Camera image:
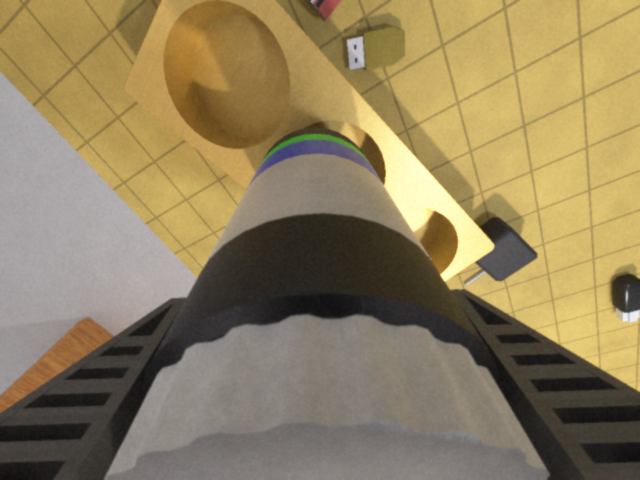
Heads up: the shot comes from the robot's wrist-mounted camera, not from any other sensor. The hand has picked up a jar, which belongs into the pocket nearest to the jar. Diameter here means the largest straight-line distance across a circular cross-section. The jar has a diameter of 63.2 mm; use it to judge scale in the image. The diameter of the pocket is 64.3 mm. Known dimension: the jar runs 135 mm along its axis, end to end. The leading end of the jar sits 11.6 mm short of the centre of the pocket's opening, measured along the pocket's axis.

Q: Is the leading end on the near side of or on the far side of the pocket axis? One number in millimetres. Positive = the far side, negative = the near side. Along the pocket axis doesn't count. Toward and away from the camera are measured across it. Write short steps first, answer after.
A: Leading end at (315, 187), pocket at (331, 179)
Gap along the axis ≈ 11.6 mm
Pushed straight in, it lands at (316, 180)
Its miss has a component of 2.8 px to the far side
Scale that way ≈ 1.64 px/mm
Offset = 2.8 / 1.64 = 1.7 mm
Answer: 1.7
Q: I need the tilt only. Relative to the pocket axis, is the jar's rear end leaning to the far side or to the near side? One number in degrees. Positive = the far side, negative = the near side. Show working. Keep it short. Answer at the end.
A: If it were straight, the jar would be seen about 19° from end-on
It's seen about 21° from end-on
Its rear end leans 21 - 19 = 2° to the far side, so its leading end points to the near side
Answer: 2
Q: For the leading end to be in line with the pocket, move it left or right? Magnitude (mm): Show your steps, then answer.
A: Leading end at (315, 187), pocket at (331, 179)
Gap along the axis ≈ 11.6 mm
Pushed straight in, it lands at (316, 180)
Its miss has a component of 14.6 px left
Scale that way ≈ 1.68 px/mm
Offset = 14.6 / 1.68 = 8.7 mm
Answer: right, 8.7 mm
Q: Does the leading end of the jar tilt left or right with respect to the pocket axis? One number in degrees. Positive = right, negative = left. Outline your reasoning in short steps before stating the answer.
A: Leading end at (315, 187)
50 mm back along its center line: (316, 231)
If it were straight, that would be at (308, 228)
The difference has a component of 8.3 px right
At about 2.47 px/mm, that's 8.3 / 2.47 = 3.4 mm
Its rear end leans asin(3.4 / 50) = 4° that way, so its leading end points left
Answer: -4
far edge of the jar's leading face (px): (311, 232)
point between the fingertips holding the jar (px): (319, 313)
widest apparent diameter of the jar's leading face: 106 px
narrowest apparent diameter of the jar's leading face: 101 px
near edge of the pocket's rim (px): (337, 120)
